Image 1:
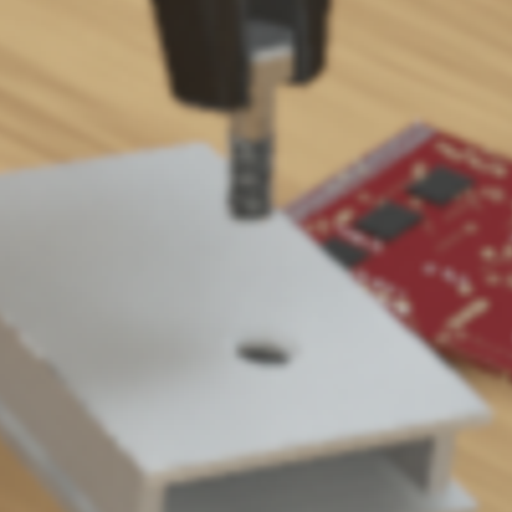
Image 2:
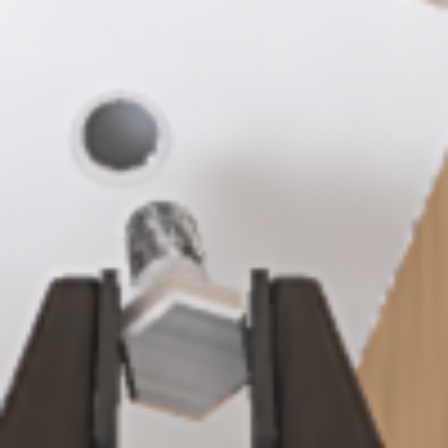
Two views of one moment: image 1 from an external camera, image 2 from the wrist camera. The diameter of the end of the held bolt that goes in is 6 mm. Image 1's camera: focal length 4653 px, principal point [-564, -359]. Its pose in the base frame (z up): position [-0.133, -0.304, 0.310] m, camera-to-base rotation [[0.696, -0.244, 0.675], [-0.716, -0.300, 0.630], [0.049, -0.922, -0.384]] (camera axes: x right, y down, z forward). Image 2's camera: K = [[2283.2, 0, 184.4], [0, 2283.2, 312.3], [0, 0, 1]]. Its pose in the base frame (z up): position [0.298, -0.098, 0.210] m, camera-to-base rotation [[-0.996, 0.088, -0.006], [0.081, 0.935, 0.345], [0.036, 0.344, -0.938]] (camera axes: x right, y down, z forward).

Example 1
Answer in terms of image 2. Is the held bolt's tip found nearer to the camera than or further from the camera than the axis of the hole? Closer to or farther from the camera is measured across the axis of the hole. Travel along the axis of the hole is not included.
further
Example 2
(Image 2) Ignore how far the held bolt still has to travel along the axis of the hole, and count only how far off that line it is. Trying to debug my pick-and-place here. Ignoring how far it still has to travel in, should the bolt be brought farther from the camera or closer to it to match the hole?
Closer
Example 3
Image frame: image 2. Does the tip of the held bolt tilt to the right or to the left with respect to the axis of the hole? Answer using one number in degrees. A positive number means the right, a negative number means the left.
-3.0
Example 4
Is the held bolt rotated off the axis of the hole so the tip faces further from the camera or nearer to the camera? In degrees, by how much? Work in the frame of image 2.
nearer, 5.1 deg
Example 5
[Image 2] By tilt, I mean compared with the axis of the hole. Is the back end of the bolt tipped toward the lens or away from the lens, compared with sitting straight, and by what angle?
Away from the lens, 5.1°
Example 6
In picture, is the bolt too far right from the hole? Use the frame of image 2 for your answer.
Yes
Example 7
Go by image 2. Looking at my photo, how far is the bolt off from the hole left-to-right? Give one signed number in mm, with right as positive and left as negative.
+2.9 mm
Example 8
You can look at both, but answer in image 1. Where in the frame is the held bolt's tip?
[250, 213]
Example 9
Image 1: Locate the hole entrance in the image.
[264, 346]
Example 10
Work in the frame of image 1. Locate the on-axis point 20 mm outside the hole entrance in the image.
[283, 203]
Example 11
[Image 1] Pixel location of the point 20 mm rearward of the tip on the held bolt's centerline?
[252, 64]
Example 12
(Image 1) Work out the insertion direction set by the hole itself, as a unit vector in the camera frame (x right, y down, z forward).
[-0.05, 0.92, 0.38]
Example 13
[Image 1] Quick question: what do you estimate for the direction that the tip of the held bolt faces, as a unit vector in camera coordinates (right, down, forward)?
[0.05, 0.93, 0.36]
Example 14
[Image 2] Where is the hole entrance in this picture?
[120, 140]
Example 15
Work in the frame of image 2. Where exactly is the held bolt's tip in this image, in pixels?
[160, 232]
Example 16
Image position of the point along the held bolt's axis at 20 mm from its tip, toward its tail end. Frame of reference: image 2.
[182, 338]
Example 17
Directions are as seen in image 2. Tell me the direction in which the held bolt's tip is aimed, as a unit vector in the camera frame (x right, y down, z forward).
[-0.09, -0.42, 0.90]
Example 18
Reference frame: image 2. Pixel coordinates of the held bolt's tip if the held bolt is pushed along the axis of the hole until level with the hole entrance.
[154, 166]
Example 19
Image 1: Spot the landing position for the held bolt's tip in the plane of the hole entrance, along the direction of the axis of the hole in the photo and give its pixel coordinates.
[232, 345]
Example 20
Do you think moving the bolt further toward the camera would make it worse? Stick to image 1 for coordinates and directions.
Yes
